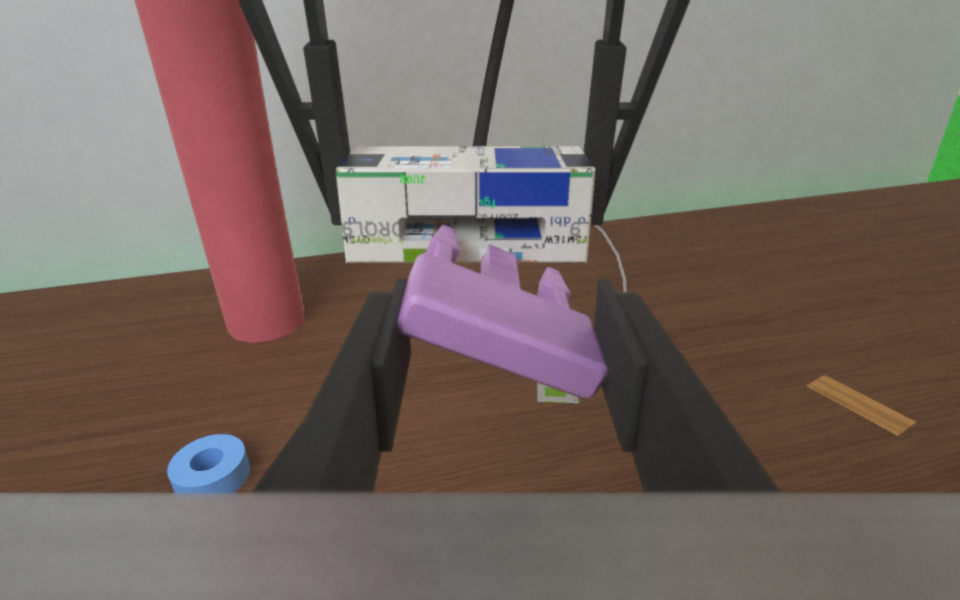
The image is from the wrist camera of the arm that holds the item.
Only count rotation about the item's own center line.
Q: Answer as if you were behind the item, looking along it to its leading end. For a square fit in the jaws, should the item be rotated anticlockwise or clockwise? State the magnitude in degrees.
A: anticlockwise, 23.1 deg
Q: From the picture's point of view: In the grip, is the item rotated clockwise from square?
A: yes
